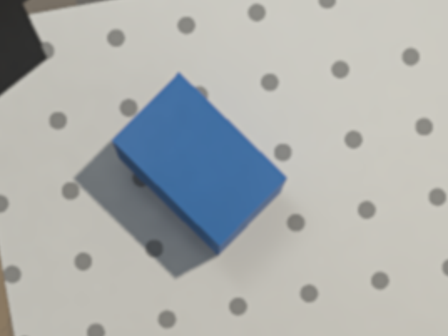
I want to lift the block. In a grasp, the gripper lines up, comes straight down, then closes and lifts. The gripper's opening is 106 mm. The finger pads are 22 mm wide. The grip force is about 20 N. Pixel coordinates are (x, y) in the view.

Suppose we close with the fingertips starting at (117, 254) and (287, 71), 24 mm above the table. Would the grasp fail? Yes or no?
No
